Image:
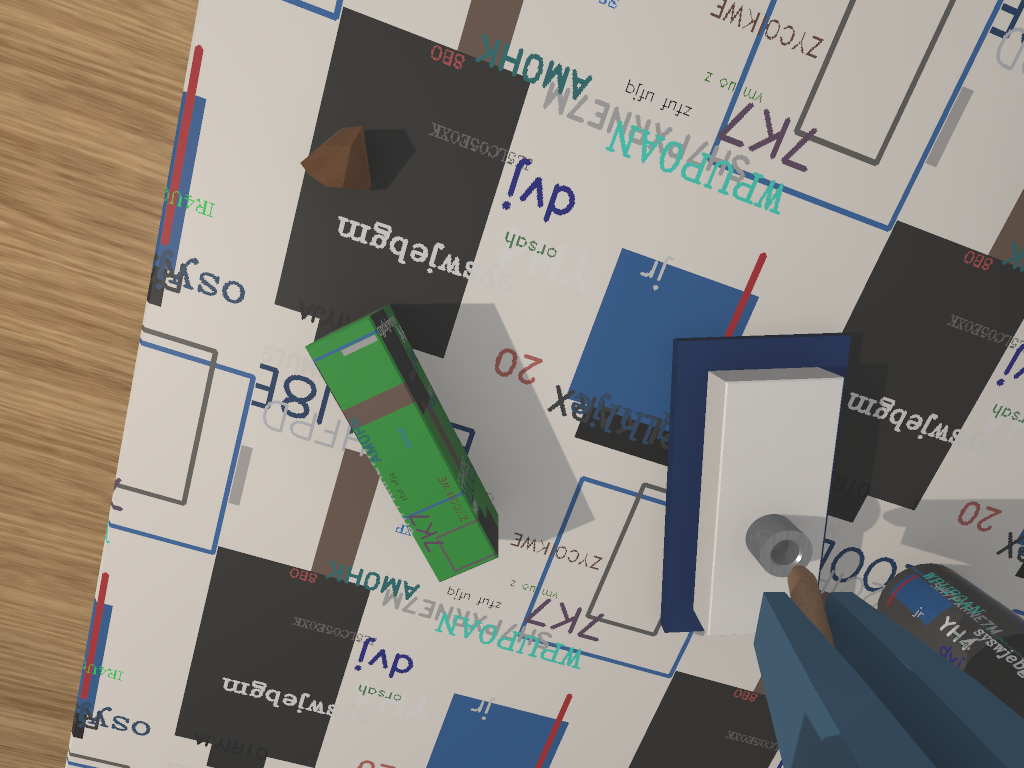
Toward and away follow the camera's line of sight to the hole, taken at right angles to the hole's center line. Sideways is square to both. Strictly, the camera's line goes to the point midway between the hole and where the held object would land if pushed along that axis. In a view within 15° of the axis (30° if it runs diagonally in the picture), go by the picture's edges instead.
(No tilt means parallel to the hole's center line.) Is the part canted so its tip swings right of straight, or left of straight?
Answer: Right
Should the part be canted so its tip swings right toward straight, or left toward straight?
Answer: Left
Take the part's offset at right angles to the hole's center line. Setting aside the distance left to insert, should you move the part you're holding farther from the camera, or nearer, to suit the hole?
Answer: Farther
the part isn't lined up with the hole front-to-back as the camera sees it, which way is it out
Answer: forward, toward the camera
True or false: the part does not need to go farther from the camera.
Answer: False
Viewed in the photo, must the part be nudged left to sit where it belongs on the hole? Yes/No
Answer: No
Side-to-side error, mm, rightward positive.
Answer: -0.6 mm
